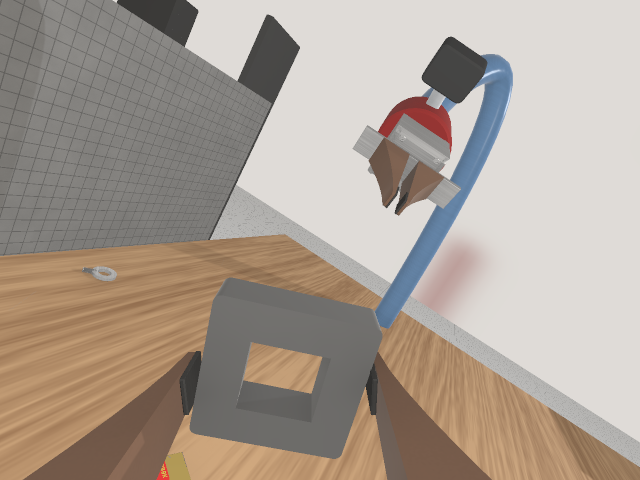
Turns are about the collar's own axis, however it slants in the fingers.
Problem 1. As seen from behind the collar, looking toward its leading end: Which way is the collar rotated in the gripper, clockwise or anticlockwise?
Clockwise
